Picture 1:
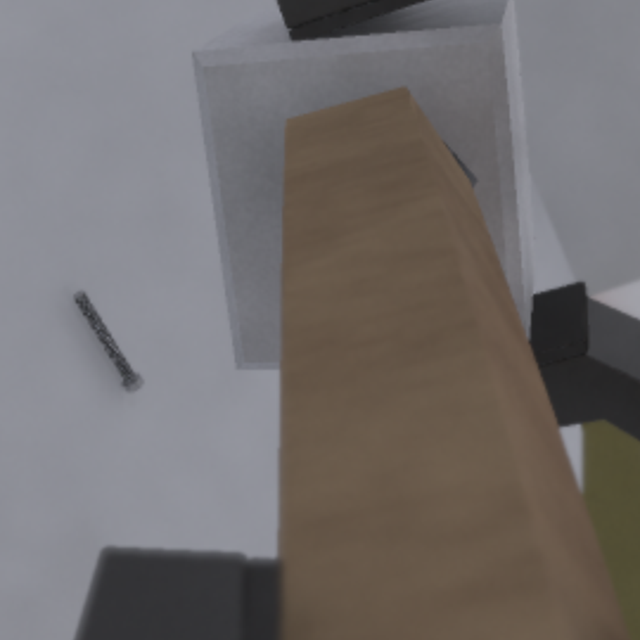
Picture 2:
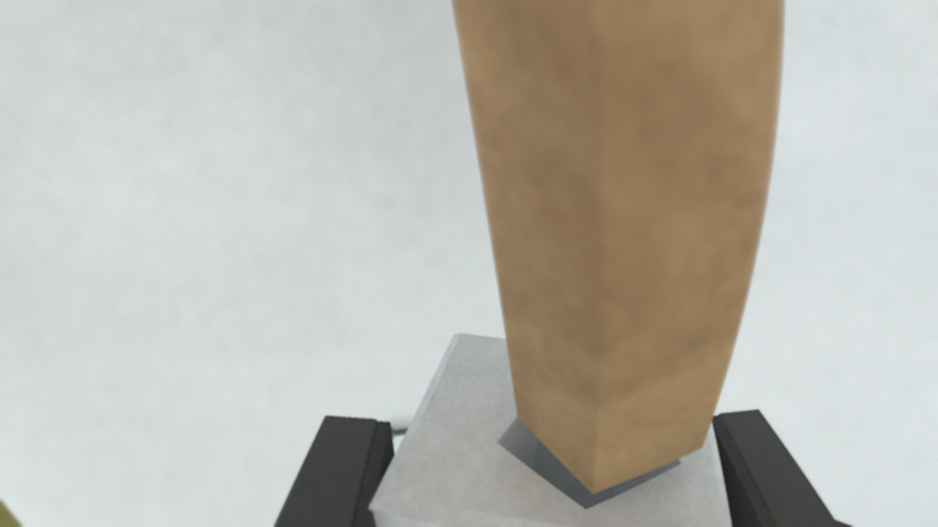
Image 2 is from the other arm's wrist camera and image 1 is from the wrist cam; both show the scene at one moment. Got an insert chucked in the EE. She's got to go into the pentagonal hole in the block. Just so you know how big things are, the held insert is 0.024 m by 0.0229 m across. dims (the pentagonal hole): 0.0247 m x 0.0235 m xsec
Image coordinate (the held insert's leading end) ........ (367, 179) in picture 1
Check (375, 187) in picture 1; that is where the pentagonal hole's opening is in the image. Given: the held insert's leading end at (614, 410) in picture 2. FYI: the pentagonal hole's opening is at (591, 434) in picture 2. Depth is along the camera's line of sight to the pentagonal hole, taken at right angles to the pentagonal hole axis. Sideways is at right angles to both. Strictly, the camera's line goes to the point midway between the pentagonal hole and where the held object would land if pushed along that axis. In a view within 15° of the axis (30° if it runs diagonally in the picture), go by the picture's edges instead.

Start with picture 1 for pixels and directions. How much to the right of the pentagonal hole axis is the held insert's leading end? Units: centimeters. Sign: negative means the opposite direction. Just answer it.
-0.1
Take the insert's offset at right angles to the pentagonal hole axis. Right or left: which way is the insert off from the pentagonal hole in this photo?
It's off to the left.
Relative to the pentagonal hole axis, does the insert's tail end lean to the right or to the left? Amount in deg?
13.3° right
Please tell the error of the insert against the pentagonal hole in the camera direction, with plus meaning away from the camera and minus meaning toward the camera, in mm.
-2 mm
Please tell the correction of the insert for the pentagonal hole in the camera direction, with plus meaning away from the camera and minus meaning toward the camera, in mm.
+2 mm
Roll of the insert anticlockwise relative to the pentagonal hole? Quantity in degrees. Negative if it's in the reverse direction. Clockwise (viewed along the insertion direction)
-9.4
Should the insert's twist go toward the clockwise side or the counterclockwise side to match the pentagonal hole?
counterclockwise
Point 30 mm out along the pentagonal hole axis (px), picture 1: (333, 264)
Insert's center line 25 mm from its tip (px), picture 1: (381, 267)
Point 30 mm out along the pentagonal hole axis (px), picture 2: (630, 225)
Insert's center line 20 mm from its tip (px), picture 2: (622, 290)
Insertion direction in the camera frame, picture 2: [-0.01, 0.90, 0.43]
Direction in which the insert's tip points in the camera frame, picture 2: [0.15, 0.81, 0.56]
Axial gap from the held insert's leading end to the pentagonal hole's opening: 0.5 cm
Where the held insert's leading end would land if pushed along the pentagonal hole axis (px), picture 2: (607, 435)
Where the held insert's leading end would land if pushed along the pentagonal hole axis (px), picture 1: (373, 169)
